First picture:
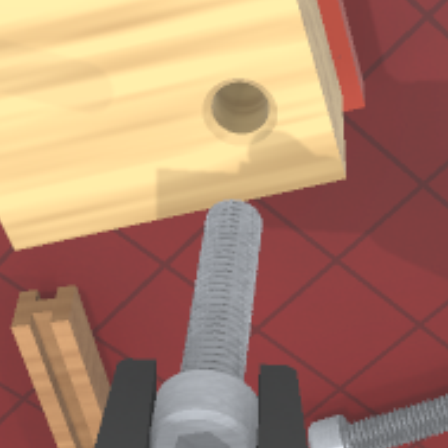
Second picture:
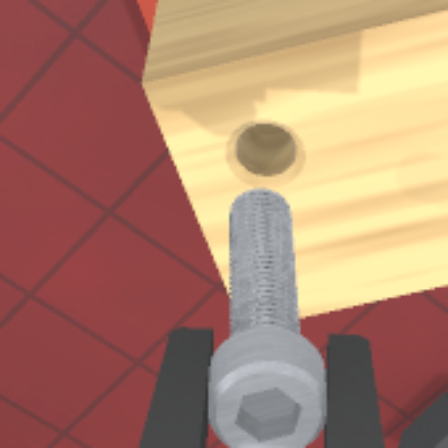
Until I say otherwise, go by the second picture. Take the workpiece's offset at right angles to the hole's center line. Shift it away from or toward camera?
Away
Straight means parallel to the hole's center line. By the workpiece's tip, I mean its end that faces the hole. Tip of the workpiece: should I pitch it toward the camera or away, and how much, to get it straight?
Toward, 5°
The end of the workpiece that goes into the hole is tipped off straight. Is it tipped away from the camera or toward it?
away
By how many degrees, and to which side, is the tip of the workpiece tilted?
3° to the left
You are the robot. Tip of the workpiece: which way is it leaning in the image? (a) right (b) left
b
